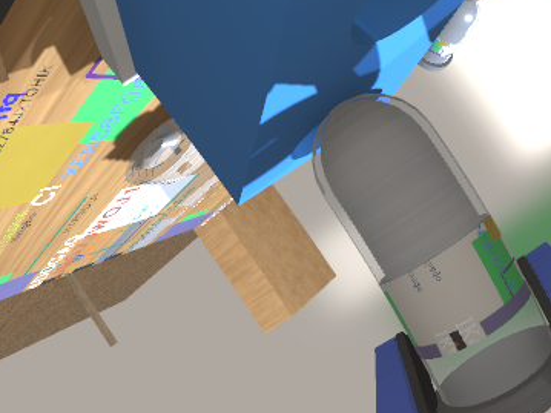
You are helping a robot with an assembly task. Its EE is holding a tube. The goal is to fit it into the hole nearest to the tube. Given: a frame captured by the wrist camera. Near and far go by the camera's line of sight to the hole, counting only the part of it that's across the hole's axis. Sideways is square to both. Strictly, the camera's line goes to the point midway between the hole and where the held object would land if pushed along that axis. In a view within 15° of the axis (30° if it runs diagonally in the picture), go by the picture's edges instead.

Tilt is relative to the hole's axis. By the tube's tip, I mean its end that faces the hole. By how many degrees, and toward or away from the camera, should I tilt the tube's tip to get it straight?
1.5 degrees, toward the camera.
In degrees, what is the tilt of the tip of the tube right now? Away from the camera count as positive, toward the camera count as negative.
+1.5°
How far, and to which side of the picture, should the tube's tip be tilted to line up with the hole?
1.9° to the left
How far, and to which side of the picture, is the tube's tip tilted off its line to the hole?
1.9° to the right
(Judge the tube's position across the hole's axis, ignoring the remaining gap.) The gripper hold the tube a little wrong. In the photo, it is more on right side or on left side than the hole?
Right side
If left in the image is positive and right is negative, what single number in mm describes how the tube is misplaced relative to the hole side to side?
-3.0 mm
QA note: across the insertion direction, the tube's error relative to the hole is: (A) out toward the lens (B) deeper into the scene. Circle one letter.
A
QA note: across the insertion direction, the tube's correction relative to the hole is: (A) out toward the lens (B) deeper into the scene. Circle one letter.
B
